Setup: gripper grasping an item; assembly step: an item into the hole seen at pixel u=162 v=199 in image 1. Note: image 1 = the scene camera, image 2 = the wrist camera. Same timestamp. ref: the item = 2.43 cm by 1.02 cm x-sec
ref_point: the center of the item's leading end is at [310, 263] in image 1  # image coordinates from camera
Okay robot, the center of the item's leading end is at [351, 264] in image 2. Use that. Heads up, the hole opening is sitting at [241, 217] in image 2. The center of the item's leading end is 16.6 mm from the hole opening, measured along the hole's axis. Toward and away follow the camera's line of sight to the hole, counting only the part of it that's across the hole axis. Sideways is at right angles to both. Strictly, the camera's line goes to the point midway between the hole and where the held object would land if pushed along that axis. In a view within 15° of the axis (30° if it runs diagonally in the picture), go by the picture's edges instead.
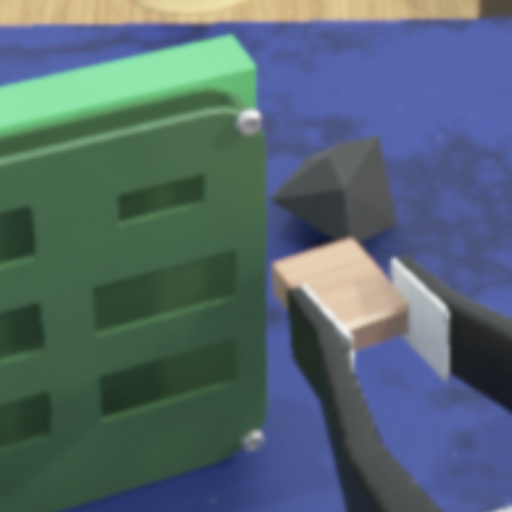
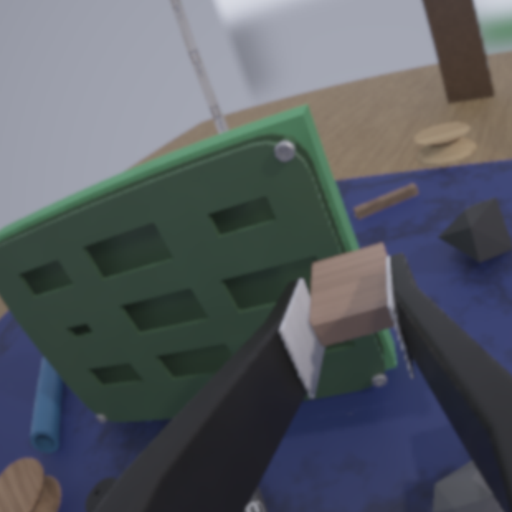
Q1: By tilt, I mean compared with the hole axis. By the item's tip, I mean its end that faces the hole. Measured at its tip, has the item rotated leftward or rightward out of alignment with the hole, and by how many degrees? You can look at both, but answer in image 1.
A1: Leftward, 4°
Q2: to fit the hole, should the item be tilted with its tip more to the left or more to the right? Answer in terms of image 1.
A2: right
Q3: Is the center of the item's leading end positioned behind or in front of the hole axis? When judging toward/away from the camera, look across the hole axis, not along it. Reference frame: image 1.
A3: Behind
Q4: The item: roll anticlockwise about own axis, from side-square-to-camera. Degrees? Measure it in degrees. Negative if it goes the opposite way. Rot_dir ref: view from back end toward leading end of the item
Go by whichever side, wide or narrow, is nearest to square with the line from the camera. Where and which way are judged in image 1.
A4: -30
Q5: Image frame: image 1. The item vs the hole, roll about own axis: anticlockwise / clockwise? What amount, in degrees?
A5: 0°
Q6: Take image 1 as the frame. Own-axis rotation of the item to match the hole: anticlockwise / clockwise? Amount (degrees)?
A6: 0°
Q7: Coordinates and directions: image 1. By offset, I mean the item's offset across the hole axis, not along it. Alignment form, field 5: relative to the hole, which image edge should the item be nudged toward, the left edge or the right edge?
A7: Left edge
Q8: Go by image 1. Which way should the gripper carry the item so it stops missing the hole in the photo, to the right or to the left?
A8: It should carry it to the left.
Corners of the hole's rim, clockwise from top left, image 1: [117, 195], [205, 173], [206, 204], [119, 226]
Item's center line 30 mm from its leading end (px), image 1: [364, 328]
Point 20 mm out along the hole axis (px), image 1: [189, 244]
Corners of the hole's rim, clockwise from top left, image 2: [206, 214], [266, 195], [277, 220], [218, 237]
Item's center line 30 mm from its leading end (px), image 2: [356, 319]
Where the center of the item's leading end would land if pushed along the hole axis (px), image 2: [351, 239]
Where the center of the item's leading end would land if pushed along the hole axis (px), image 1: [286, 227]
